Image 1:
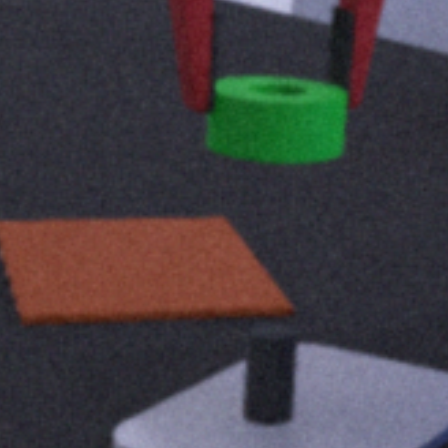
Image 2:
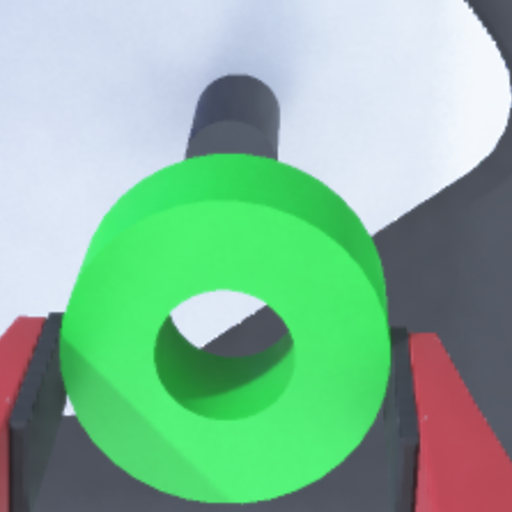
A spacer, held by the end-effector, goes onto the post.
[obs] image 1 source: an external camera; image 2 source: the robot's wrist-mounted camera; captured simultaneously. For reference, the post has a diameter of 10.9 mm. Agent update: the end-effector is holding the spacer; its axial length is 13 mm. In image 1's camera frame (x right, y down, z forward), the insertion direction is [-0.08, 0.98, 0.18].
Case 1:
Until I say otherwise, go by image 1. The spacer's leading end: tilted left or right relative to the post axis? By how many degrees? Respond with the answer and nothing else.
0 degrees

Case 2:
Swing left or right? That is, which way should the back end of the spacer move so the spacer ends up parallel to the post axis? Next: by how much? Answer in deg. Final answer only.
0 degrees

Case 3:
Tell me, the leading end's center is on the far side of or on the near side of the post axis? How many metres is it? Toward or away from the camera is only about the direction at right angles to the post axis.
0.002 m to the near side

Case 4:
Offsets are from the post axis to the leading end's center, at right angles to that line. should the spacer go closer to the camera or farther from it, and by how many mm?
farther from the camera, 2 mm

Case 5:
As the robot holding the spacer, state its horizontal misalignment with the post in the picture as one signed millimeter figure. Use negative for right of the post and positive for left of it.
+2 mm

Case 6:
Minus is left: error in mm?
-2 mm

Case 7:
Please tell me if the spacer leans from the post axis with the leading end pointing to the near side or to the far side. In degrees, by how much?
0 degrees
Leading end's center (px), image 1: (274, 148)
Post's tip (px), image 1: (272, 330)
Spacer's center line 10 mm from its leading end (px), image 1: (277, 102)
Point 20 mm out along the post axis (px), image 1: (277, 241)
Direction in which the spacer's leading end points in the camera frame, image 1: [-0.08, 0.98, 0.18]
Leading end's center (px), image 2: (232, 297)
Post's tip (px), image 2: (230, 164)
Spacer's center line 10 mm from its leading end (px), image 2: (226, 342)
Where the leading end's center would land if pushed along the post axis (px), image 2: (249, 157)
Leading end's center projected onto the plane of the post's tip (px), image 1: (264, 332)
